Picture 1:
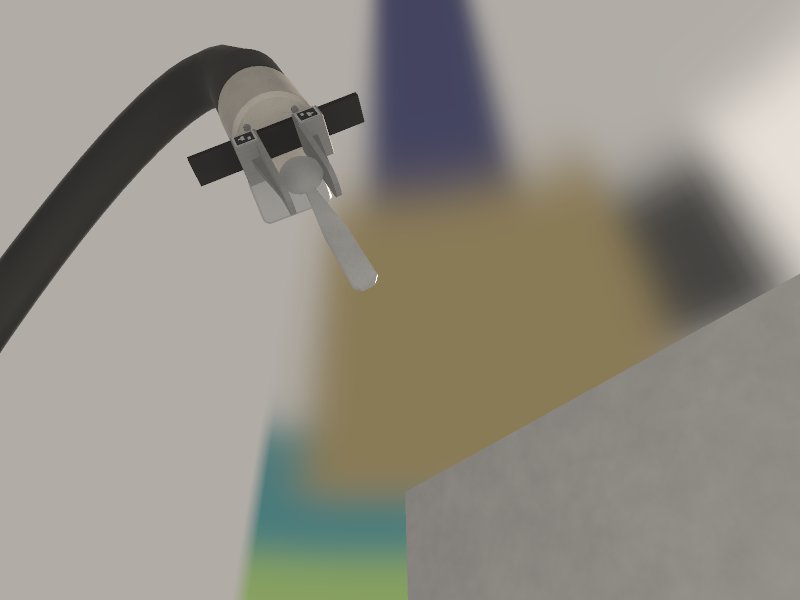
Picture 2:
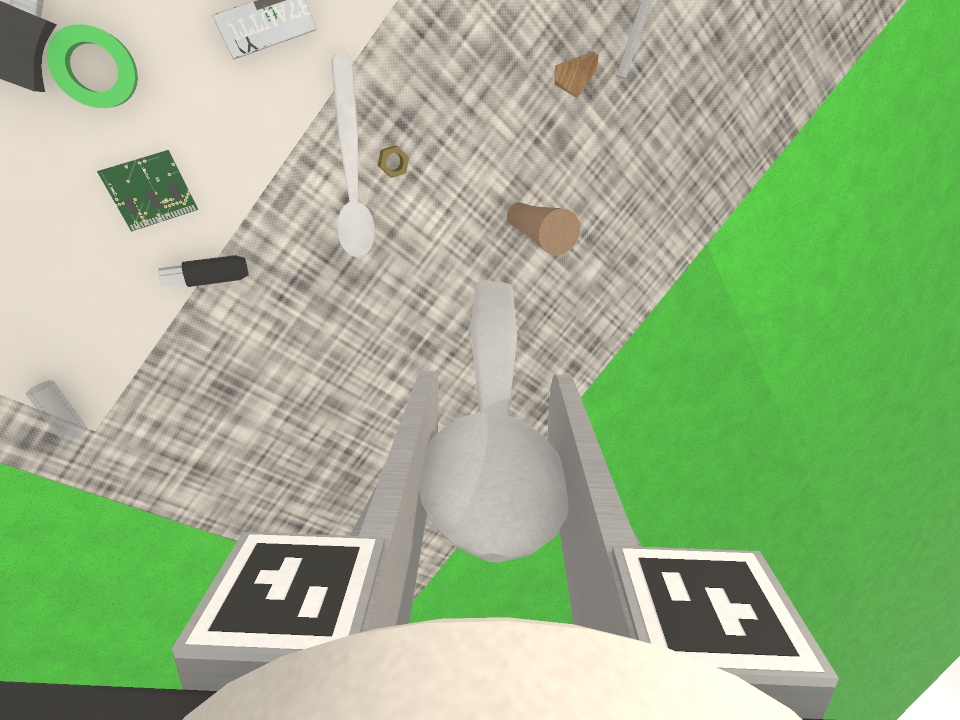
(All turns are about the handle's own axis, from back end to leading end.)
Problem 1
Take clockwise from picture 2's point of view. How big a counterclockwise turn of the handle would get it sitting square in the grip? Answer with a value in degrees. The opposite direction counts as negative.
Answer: 5

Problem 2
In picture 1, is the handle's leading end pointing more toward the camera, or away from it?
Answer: toward
